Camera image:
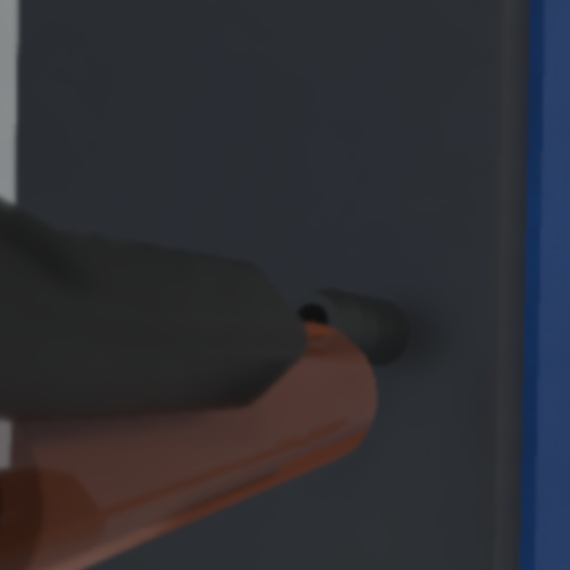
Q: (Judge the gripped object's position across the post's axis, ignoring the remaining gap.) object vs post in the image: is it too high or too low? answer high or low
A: low
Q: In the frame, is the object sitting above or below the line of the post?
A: Below
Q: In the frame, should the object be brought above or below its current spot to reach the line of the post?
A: Above
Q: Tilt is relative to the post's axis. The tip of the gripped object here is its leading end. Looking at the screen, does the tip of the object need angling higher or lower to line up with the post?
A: Lower
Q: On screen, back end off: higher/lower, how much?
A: Lower, 7°
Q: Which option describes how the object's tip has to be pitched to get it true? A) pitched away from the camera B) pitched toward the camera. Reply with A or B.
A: B
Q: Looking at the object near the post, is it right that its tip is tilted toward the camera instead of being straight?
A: No
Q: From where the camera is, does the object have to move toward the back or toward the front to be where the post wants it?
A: back
